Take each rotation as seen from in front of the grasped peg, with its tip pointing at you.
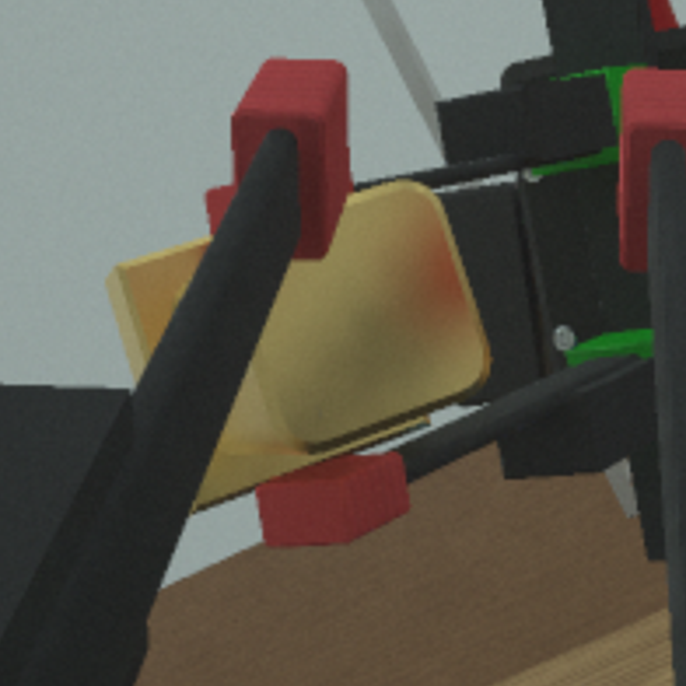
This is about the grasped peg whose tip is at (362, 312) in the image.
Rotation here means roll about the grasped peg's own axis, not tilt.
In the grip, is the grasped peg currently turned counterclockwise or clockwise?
counterclockwise
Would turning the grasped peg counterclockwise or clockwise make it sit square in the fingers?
clockwise
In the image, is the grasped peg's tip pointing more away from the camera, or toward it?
toward
